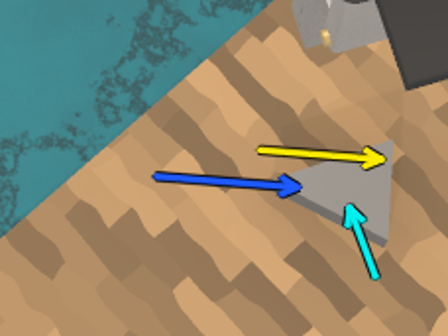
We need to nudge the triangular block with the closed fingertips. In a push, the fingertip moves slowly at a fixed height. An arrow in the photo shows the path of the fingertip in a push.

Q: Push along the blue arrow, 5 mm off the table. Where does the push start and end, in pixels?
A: From (156, 176) to (297, 187)

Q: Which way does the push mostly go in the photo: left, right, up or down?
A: right

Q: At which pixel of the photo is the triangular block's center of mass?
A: (349, 190)

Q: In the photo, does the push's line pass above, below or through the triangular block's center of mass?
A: Through it

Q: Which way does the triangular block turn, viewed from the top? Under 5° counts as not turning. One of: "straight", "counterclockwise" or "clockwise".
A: straight
